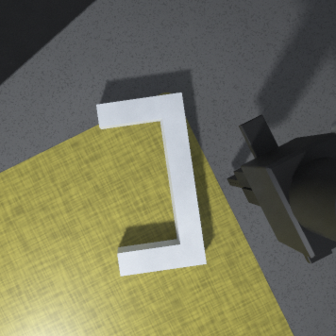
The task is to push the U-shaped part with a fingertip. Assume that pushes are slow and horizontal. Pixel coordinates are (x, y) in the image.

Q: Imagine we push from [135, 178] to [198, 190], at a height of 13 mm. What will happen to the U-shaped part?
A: It slides along with almost no turn.
